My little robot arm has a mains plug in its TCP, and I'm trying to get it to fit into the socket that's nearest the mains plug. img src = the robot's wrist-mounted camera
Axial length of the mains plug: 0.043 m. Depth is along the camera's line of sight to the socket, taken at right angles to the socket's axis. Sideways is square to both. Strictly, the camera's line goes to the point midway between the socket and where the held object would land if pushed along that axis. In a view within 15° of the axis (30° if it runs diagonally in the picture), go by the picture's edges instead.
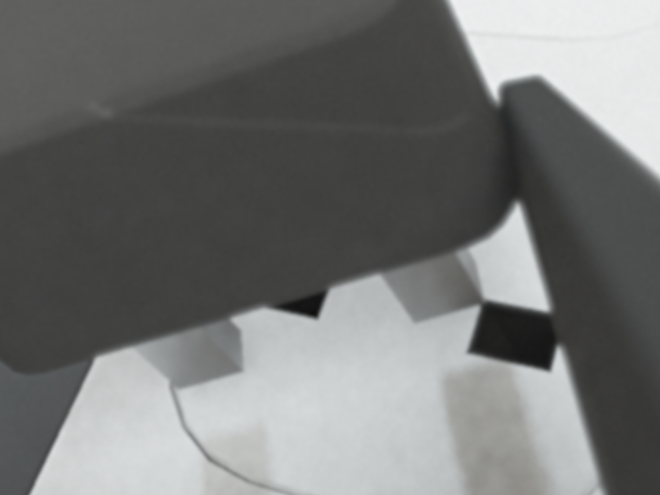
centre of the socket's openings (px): [398, 309]
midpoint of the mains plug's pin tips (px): [327, 329]
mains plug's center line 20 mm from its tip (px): [232, 213]
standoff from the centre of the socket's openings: 3.5 mm
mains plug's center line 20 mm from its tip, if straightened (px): [232, 213]
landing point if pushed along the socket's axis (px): [341, 347]

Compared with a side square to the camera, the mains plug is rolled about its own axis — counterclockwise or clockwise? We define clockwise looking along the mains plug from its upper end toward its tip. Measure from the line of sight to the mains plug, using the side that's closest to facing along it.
clockwise

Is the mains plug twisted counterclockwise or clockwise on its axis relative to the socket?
counterclockwise

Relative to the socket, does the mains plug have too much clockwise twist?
No.
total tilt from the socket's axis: 0 deg
